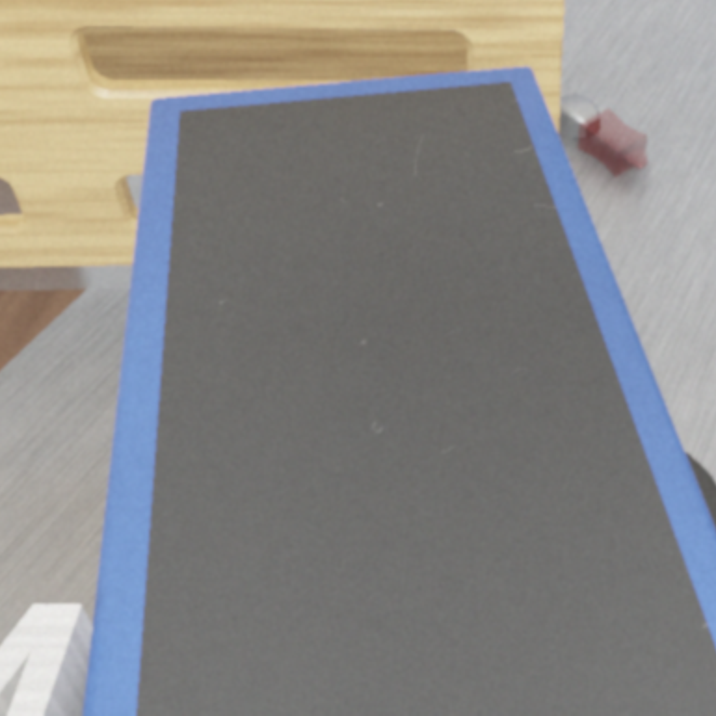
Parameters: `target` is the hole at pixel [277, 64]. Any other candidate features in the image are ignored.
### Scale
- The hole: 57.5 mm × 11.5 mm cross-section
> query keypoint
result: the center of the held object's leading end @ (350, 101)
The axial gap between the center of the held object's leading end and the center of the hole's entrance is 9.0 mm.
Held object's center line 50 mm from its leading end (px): (386, 340)
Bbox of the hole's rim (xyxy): [79, 31, 467, 94]
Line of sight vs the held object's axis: 32.9°
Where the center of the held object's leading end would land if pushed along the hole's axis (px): (356, 65)
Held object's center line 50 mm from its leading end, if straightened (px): (309, 370)

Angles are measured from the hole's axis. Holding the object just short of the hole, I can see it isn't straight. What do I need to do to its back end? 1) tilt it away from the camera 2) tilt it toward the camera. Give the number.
1

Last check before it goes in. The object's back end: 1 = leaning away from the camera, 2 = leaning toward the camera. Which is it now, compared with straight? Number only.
2

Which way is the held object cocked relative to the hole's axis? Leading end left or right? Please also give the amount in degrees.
Left, 8.6°

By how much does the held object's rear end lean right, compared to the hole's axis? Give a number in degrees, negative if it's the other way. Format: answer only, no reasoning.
8.6

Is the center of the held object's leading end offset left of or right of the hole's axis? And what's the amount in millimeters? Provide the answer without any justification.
Right, 11.4 mm
